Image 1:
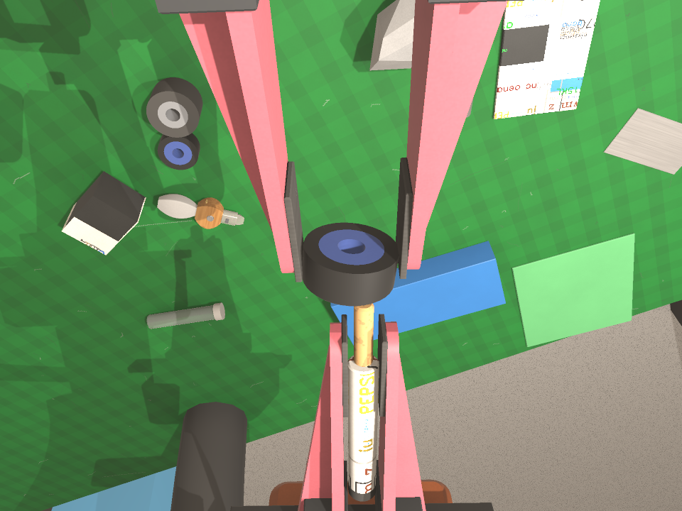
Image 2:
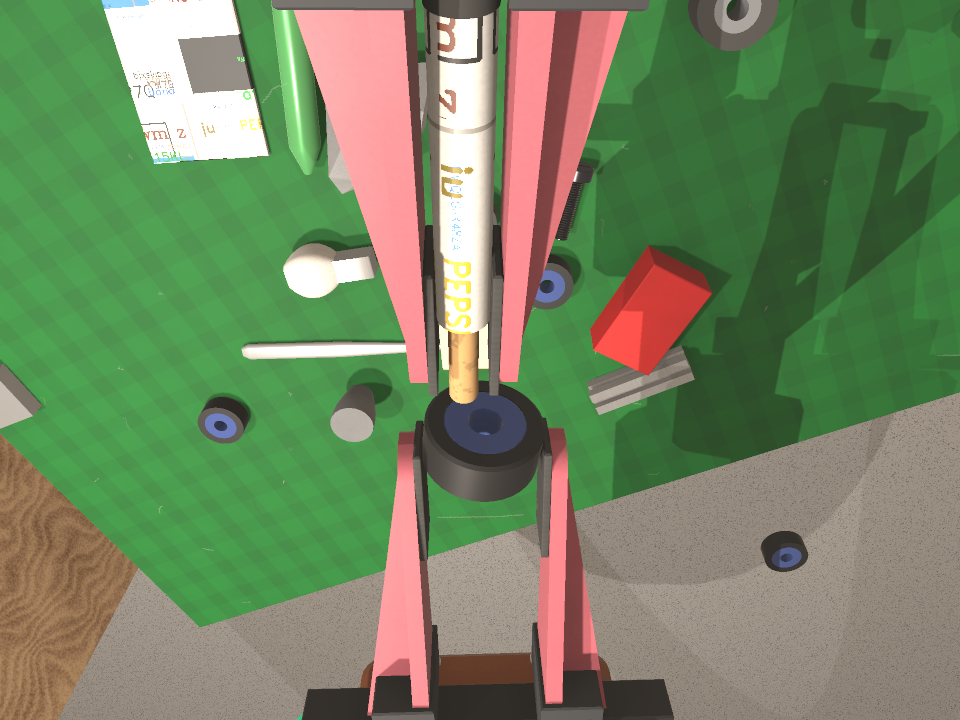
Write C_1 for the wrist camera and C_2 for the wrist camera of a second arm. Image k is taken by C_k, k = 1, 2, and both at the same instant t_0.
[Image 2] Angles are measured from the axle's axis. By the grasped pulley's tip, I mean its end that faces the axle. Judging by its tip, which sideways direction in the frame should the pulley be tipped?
Left

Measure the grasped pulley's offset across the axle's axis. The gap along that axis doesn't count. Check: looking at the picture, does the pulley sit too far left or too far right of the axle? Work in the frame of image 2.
Too far right

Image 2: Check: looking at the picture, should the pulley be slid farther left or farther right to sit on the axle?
Farther left

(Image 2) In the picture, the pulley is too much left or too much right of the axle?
Too much right

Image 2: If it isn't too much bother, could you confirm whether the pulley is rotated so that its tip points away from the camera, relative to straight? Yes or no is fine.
Yes

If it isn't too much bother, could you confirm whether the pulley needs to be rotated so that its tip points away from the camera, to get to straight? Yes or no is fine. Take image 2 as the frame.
No

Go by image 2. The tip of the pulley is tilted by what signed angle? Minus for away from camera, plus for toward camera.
-3°
